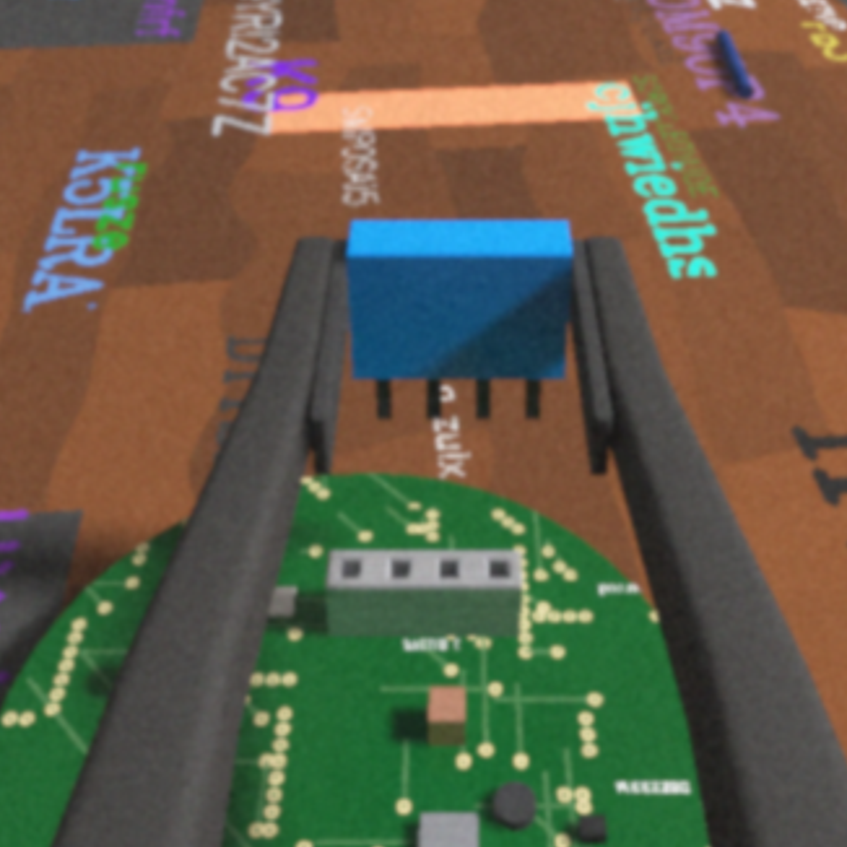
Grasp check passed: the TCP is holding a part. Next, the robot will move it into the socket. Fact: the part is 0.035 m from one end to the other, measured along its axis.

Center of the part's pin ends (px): (458, 414)
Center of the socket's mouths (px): (424, 567)
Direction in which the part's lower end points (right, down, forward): [0.00, 0.88, 0.48]
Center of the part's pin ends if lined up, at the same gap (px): (423, 468)
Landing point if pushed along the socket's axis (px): (457, 510)

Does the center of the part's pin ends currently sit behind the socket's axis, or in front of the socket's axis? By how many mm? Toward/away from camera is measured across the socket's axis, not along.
12.1 mm behind

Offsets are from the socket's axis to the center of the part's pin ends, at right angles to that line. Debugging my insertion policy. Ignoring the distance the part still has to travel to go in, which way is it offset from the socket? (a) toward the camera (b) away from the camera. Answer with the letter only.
b

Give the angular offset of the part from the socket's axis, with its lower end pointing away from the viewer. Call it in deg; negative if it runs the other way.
0
